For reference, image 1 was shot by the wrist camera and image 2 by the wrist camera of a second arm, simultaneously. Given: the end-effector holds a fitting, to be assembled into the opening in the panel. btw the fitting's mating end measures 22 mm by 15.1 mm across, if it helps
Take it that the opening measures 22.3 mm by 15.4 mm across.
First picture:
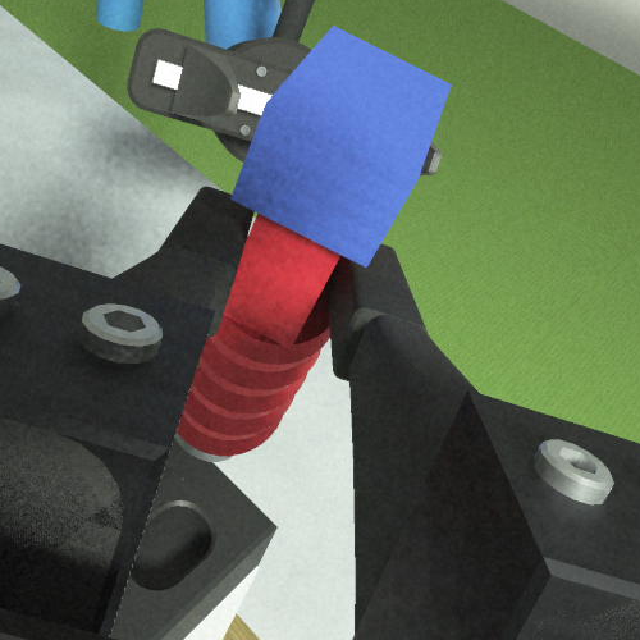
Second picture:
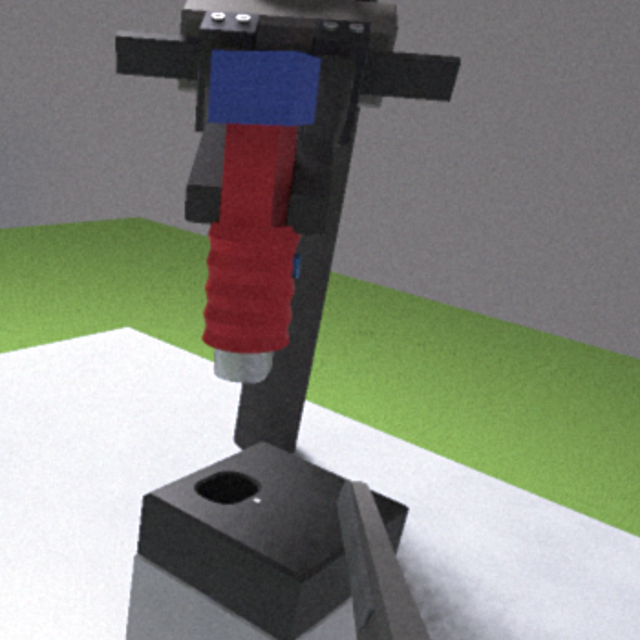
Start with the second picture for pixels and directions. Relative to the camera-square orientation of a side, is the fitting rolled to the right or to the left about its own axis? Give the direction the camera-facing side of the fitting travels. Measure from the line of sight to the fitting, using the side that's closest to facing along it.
Left
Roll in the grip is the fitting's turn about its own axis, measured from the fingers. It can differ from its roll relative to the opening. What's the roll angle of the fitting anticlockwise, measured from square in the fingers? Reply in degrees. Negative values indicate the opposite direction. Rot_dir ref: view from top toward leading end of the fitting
-10
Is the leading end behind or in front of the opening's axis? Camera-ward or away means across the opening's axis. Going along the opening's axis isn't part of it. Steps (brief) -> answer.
The second picture: leading end at (242, 371), opening at (228, 487)
The first picture: leading end at (215, 418), opening at (169, 543)
Let g be the gap along the axis, d the offset away from the second picture's camera, and s the offset to the right in the second picture
s ≈ -1.2 mm
In the second picture it looks 33.8 mm out along the axis: 0.88 g + 0.47 d = 33.8
In the first picture it looks 25.7 mm out along the axis: 0.46 g - 0.89 d - 0.03 s = 25.7
Solving: g = 42.2 mm, d = -7.0 mm
Final answer: In front
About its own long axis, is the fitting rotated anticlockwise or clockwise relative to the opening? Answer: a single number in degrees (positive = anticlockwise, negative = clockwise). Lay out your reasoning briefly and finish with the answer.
Across its leading end, its midline runs from (218, 368) to (266, 374)
Matched to the opening, that would run from (223, 365) to (262, 377)
So it's rolled about 23° anticlockwise
Final answer: 23
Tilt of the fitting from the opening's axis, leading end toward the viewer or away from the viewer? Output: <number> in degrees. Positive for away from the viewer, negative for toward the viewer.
-2
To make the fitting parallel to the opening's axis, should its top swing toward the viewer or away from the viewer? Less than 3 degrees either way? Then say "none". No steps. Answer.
none
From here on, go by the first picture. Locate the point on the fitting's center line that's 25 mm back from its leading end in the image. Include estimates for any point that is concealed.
(249, 346)
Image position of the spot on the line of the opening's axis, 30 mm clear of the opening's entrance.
(191, 475)
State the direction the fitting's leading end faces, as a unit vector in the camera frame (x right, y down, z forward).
[-0.34, 0.70, 0.63]
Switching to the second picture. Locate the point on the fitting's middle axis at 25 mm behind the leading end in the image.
(249, 285)
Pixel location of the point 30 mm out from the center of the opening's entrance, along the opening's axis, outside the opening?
(242, 401)
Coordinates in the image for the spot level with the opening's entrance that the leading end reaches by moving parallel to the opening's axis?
(222, 496)
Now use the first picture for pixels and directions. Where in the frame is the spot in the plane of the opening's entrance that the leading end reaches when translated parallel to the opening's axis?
(181, 518)
